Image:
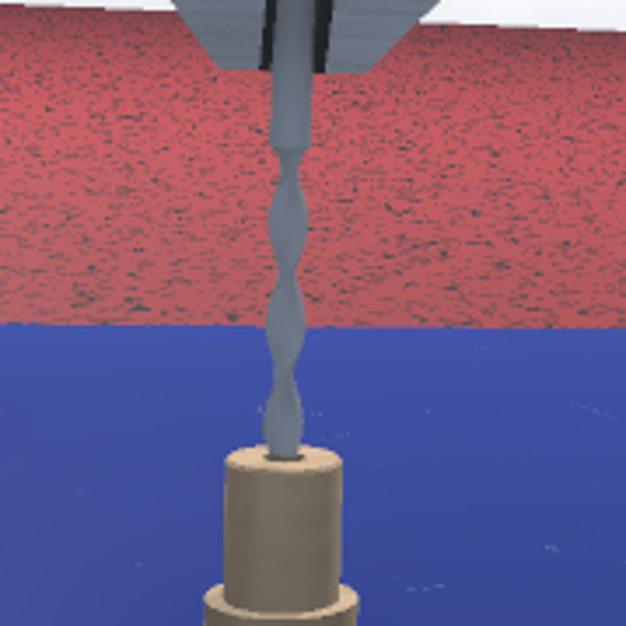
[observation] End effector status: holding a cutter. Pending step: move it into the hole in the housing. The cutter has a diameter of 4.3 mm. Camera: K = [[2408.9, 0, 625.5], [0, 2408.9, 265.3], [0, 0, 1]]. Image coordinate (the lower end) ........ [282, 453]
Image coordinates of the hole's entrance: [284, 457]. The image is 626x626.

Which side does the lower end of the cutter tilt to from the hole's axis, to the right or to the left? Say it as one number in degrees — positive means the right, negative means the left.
0
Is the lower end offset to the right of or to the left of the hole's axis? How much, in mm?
0.2 mm left
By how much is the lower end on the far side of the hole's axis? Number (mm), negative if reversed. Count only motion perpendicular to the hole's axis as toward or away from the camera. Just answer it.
-4.7
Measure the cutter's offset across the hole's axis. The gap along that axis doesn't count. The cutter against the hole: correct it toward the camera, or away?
away
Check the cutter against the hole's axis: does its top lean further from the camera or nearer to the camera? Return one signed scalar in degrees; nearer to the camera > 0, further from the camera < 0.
-2
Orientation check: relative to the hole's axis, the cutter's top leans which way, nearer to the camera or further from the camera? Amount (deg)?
2 deg further
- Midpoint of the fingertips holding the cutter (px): [292, 42]
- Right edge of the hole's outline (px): [306, 457]
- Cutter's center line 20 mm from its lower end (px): [287, 266]
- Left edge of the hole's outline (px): [262, 457]
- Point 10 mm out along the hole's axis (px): [286, 366]
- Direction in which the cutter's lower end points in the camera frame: [-0.04, 0.99, 0.11]
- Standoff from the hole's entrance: 1.5 mm
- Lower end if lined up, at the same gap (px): [284, 443]
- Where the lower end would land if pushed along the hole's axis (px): [282, 467]
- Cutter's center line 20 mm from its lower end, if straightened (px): [286, 267]
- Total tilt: 2 deg
